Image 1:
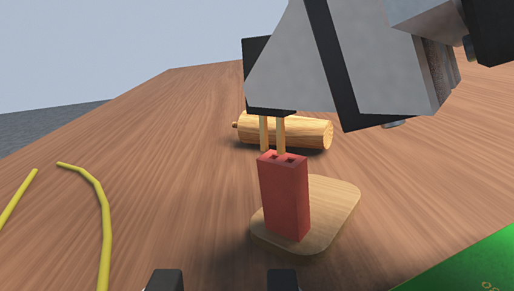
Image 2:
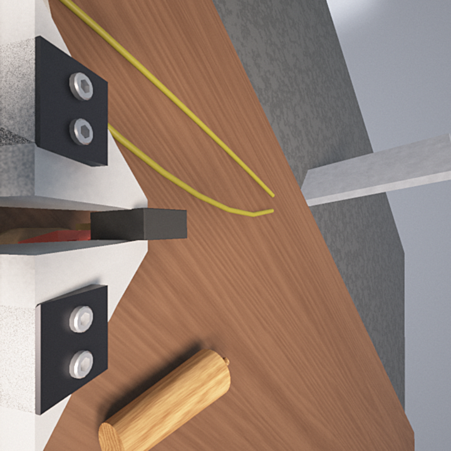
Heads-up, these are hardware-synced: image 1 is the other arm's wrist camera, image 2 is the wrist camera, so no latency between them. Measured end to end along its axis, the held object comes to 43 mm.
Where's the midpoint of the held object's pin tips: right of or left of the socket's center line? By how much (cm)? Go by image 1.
0.3 cm left
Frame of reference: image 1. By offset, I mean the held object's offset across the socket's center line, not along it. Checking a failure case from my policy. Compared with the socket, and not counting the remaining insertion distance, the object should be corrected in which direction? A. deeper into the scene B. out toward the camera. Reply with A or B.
A
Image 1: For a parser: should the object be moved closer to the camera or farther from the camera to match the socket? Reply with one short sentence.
It should be moved farther from the camera.
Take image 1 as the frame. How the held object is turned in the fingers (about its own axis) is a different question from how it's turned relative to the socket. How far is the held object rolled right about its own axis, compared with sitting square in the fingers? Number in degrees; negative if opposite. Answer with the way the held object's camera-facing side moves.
0
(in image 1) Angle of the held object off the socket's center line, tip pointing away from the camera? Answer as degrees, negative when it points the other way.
-6
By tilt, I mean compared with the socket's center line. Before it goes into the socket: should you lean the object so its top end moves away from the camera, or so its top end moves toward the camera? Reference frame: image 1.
toward
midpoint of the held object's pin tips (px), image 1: (272, 152)
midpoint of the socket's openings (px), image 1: (281, 158)
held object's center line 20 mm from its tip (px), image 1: (270, 101)
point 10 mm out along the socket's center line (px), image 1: (279, 136)
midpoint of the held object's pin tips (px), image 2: (89, 227)
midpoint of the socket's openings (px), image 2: (83, 243)
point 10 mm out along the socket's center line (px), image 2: (97, 240)
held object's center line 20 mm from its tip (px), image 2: (121, 225)
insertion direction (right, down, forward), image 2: [-0.79, 0.14, 0.60]
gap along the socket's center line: 0.5 cm
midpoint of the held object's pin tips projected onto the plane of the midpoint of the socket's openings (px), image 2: (81, 229)
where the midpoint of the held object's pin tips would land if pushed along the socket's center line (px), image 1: (274, 164)
